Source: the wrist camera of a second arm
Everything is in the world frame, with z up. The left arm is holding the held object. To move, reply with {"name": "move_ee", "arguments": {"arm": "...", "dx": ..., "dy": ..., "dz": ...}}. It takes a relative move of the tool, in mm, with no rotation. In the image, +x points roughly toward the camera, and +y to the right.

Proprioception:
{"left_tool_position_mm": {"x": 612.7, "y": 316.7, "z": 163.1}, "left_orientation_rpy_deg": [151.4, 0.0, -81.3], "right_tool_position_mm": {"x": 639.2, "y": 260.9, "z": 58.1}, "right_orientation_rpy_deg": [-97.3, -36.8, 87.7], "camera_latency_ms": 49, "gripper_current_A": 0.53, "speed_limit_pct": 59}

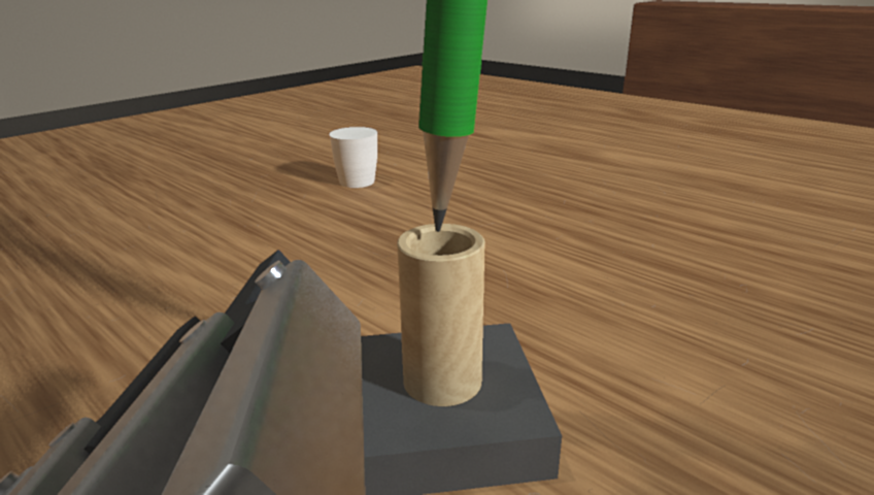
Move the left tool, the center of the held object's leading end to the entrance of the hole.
{"name": "move_ee", "arguments": {"arm": "left", "dx": 2.8, "dy": 0.4, "dz": -1.5}}
